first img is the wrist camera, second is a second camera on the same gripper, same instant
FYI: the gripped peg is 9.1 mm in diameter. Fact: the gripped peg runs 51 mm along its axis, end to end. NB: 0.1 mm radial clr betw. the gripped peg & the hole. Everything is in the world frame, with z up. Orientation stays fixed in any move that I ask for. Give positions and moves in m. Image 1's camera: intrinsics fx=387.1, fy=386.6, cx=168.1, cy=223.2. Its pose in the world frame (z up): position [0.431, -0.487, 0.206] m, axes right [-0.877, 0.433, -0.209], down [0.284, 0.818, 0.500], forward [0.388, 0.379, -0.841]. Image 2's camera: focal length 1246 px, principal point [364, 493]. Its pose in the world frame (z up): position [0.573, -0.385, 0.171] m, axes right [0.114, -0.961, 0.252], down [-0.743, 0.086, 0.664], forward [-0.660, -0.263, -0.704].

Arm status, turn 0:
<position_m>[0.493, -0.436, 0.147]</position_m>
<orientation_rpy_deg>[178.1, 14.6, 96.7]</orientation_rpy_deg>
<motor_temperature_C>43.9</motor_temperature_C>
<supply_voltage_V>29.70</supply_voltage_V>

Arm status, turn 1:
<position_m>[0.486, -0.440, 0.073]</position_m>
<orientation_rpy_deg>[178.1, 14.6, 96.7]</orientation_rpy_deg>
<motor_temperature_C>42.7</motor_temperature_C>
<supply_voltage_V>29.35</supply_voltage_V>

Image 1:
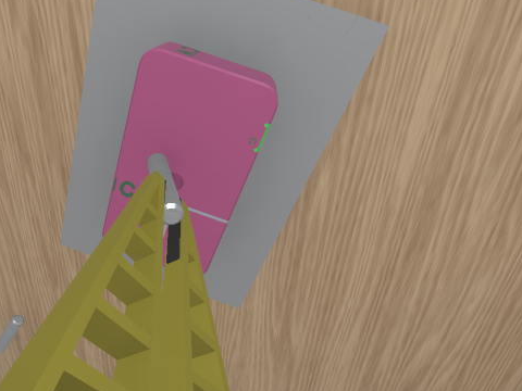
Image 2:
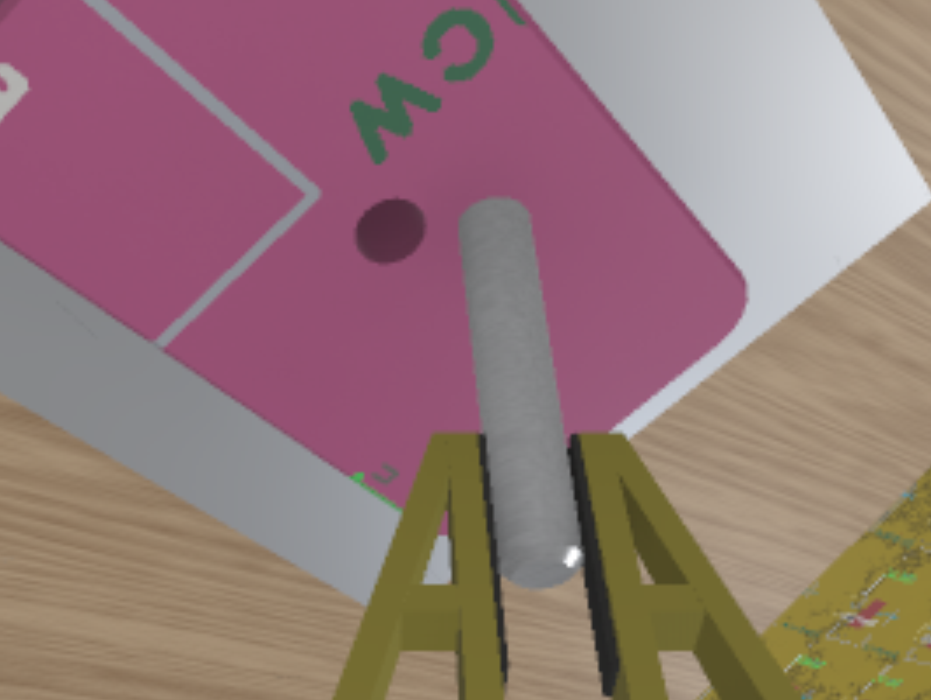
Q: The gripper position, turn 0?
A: [0.493, -0.436, 0.147]
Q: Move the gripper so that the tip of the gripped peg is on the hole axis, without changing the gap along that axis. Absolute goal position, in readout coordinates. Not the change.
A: [0.483, -0.427, 0.073]
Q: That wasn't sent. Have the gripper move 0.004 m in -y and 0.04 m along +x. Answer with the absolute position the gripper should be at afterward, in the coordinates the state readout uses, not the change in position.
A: [0.526, -0.444, 0.073]
